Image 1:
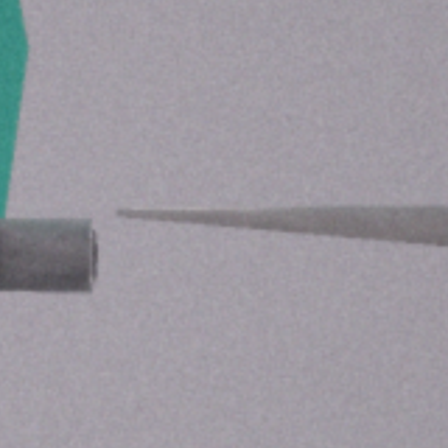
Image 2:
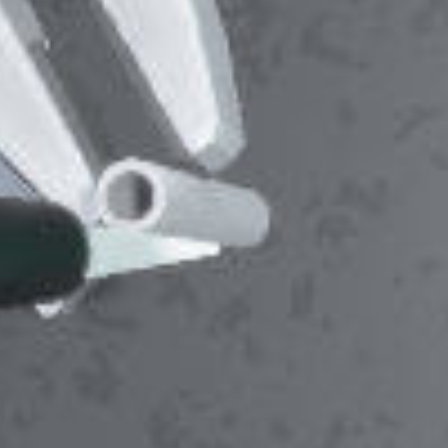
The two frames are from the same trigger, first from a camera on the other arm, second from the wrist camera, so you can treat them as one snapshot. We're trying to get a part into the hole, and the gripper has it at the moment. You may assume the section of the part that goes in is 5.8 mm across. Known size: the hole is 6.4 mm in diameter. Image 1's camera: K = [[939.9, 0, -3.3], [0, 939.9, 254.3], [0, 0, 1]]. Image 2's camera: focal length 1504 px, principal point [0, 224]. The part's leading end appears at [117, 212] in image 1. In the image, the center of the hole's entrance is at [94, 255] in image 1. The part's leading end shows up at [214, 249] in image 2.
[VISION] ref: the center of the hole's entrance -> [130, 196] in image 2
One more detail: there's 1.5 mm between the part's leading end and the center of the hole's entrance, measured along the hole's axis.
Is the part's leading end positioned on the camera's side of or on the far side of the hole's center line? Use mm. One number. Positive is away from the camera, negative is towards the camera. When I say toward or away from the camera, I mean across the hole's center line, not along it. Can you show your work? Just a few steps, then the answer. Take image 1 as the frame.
Image 1: tip at [117, 212], hole at [94, 255]
Image 2: tip at [214, 249], hole at [130, 196]
Let g be the gap along the axis, d the offset away from image 1's camera, and s the offset downward in image 1
s ≈ -5.5 mm
In image 1 it looks 2.9 mm out along the axis: 0.99 g + 0.13 d = 2.9
In image 2 it looks -10.9 mm out along the axis: 0.34 g - 0.67 d + 0.66 s = -10.9
Solving: g = 1.4 mm, d = 11.6 mm
Answer: 11.6
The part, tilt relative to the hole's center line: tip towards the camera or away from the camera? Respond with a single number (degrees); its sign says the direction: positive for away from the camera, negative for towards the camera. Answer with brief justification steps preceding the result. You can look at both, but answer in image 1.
If it were straight, the part would be seen about 84° from end-on
It's seen about 85° from end-on
Its back end leans 85 - 84 = 1° away from the camera, so its tip points towards the camera
Answer: -1
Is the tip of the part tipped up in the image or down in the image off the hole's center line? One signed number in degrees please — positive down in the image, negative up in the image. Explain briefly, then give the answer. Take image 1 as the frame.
Tip at [117, 212]
30 mm back along its center line: [357, 222]
If it were straight, that would be at [358, 212]
The difference has a component of 9.4 px down in the image
At about 8.01 px/mm, that's 9.4 / 8.01 = 1.2 mm
Its back end leans asin(1.2 / 30) = 2° that way, so its tip points up in the image
Answer: -2
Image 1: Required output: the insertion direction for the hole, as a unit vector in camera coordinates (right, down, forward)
[-0.97, -0.01, 0.23]
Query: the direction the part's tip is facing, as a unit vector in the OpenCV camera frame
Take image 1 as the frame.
[-0.98, -0.05, 0.21]
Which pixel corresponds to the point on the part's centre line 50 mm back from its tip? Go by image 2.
[38, 252]
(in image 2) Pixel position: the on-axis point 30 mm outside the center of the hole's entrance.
[31, 176]
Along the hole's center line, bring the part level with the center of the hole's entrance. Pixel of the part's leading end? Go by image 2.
[217, 249]
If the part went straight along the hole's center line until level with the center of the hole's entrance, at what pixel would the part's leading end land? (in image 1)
[106, 212]
